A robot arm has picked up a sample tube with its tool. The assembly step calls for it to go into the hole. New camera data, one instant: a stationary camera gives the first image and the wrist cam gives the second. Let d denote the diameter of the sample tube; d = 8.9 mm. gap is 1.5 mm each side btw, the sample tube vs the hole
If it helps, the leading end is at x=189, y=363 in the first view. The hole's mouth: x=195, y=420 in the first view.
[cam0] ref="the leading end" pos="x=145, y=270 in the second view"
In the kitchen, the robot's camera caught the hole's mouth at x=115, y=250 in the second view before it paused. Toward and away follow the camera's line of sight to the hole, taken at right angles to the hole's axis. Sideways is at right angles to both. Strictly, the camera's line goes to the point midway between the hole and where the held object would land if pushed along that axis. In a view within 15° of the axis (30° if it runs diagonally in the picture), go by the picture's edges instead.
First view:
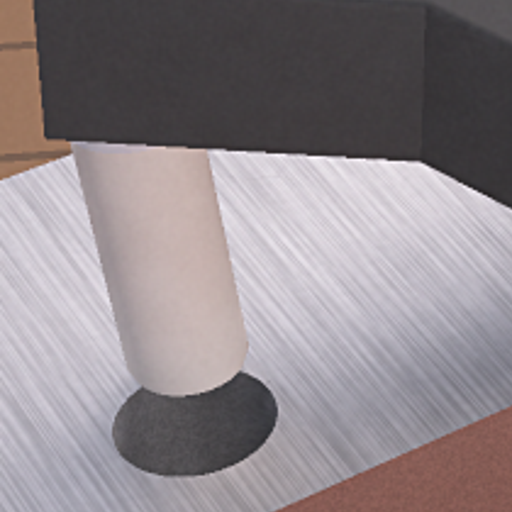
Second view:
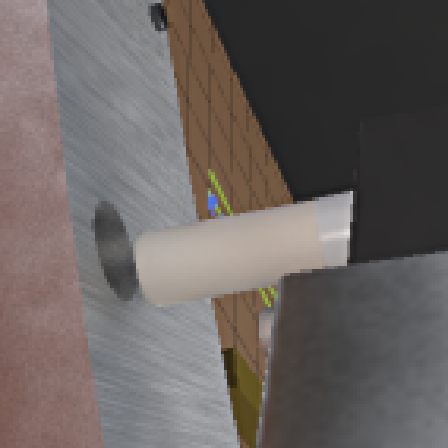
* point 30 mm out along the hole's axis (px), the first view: x=112, y=89
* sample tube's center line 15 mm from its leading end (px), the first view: x=150, y=193
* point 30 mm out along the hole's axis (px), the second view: x=370, y=185
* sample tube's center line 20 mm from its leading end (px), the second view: x=314, y=239
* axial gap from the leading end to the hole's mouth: 2 mm
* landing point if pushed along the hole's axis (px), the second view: x=131, y=273
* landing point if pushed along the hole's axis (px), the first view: x=193, y=380

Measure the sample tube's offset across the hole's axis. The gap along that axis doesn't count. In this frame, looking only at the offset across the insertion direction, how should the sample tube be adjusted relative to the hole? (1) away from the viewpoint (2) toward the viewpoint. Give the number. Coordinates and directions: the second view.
2

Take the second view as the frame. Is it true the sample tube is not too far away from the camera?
No

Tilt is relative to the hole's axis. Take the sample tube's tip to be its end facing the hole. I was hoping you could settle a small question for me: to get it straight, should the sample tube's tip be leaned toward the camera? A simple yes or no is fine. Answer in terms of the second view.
No

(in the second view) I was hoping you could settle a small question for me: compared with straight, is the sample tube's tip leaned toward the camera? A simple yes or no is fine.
Yes
